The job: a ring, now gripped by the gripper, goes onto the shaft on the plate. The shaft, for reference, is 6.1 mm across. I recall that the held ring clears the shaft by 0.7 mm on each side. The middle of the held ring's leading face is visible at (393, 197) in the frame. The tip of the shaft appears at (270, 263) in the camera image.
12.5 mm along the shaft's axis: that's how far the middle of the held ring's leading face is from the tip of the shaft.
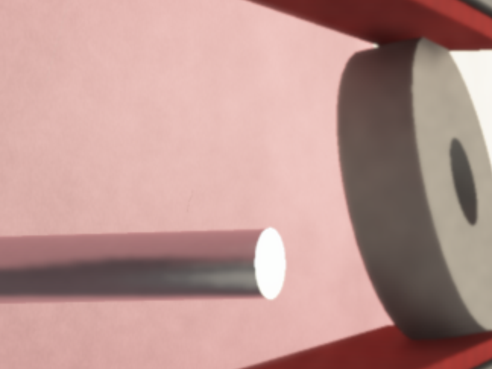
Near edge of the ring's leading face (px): (342, 193)
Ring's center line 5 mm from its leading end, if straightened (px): (452, 195)
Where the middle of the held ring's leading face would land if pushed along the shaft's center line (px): (251, 201)
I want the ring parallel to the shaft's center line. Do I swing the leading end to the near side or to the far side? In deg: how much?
0°
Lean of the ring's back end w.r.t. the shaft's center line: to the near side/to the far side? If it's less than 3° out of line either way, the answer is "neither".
neither
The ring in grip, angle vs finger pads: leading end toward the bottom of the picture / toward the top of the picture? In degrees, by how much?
13° down
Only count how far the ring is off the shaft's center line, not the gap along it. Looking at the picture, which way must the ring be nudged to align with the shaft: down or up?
Down
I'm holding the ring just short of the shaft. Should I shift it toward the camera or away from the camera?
I should shift it away from the camera.
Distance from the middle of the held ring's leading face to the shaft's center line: 7 mm
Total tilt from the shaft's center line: 10°
